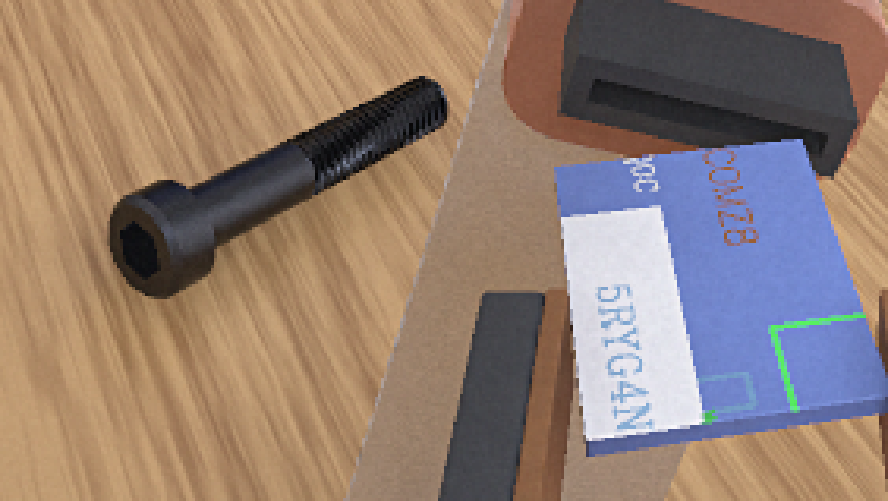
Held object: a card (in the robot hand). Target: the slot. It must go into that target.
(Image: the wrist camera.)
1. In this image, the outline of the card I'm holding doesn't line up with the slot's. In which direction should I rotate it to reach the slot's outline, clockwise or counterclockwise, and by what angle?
Clockwise, 19°.
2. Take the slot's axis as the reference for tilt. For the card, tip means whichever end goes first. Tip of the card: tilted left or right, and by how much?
Left by 7°
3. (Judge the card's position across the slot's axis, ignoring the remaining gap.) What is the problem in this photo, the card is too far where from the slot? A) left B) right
A
